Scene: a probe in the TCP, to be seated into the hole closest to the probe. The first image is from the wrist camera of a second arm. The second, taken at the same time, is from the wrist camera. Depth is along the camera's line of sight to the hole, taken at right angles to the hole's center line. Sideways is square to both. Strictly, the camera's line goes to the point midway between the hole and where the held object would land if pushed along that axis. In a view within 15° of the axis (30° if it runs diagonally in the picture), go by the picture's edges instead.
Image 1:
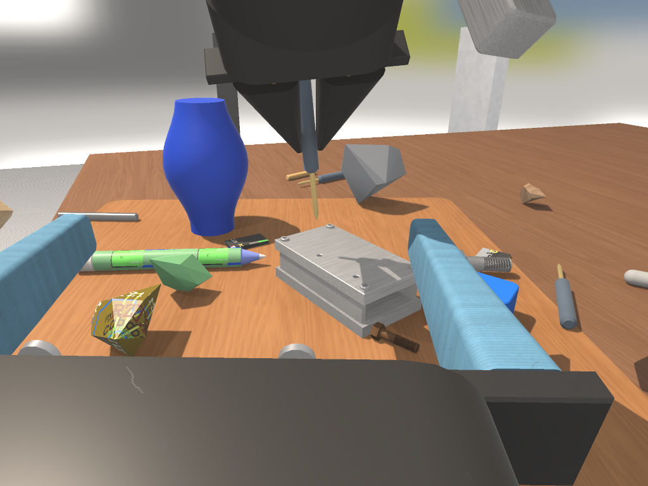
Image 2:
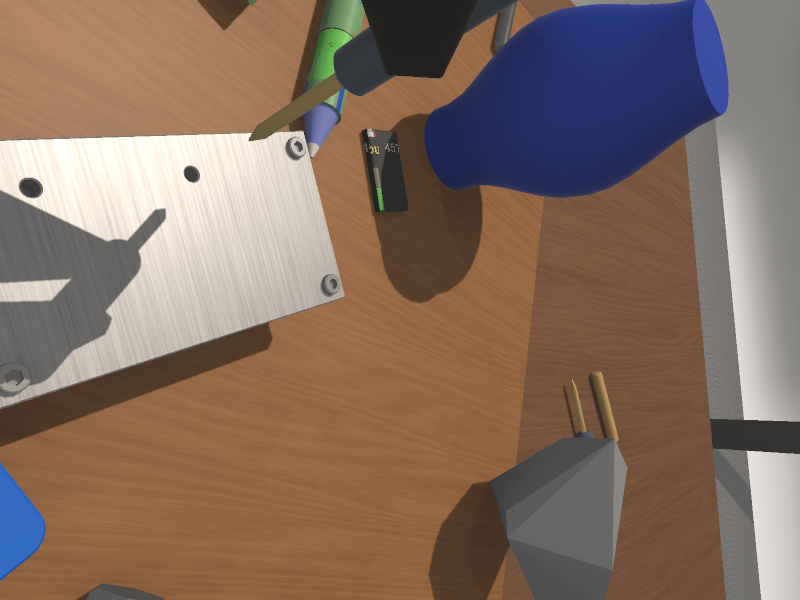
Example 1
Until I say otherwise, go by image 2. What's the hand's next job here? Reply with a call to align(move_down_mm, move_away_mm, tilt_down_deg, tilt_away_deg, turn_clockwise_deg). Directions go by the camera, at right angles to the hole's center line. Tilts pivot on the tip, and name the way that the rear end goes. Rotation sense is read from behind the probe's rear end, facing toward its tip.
align(0.8, -2.0, 4, -4, 0)
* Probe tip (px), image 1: (316, 220)
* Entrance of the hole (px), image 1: (319, 255)
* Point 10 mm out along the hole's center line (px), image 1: (319, 242)
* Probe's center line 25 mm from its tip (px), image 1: (313, 184)
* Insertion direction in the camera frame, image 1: [-0.01, 0.91, 0.41]
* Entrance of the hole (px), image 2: (191, 174)
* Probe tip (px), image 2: (249, 140)
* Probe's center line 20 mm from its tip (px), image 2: (302, 104)
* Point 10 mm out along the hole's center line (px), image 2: (211, 164)
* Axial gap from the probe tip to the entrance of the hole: 26 mm
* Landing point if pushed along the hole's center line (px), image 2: (195, 168)
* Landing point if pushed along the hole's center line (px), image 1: (316, 255)
